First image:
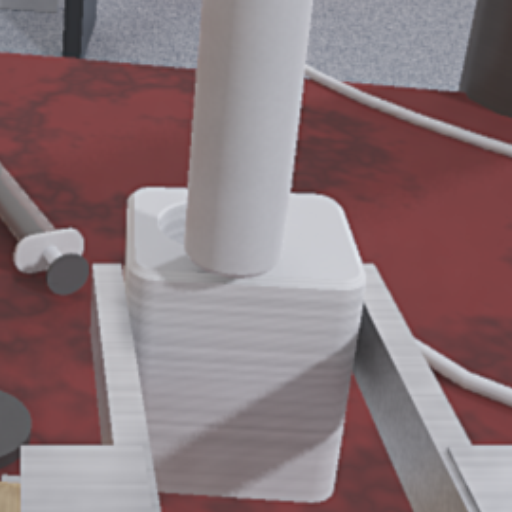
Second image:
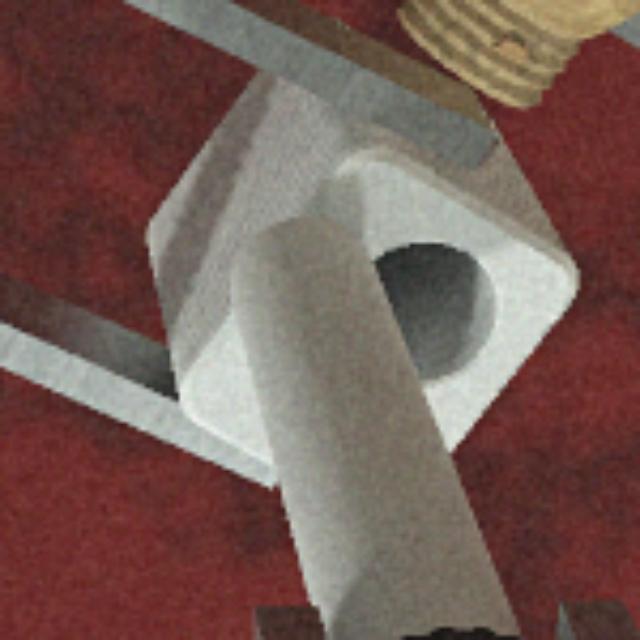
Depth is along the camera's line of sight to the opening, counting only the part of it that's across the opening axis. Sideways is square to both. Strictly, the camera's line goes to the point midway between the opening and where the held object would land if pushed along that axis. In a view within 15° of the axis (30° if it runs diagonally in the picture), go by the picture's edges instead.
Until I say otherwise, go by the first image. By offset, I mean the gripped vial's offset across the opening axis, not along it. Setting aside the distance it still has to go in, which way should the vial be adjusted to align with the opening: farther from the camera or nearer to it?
Farther

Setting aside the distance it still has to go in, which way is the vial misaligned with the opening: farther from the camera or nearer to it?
Nearer

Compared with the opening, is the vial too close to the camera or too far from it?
Too close

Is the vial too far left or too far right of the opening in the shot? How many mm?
Right, 3.6 mm
